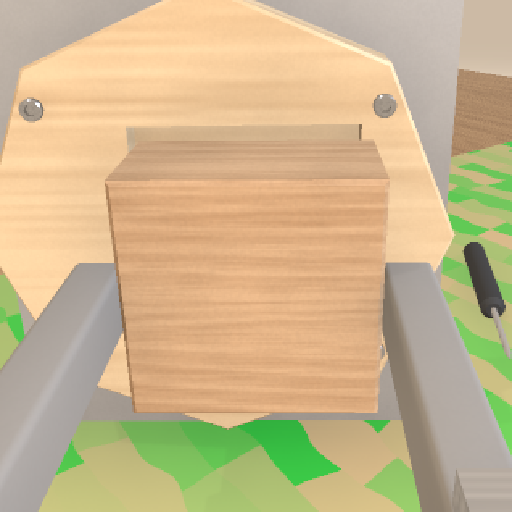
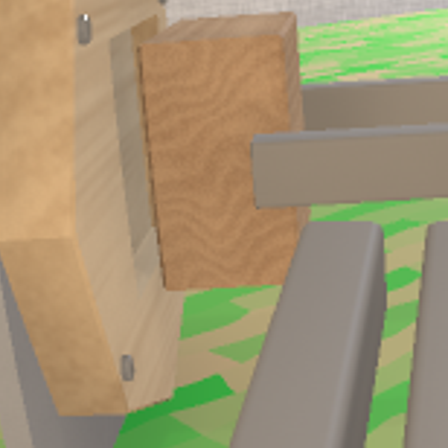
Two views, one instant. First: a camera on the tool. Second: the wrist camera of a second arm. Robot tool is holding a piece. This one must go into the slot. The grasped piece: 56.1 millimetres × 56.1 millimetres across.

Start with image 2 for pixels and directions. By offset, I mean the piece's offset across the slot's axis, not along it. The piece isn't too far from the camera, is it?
Yes, it is.

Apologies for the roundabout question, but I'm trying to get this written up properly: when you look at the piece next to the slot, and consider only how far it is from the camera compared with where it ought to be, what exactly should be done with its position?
Move it closer to the camera

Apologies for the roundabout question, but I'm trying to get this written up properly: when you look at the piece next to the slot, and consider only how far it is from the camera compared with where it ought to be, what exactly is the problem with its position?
It's too far from the camera
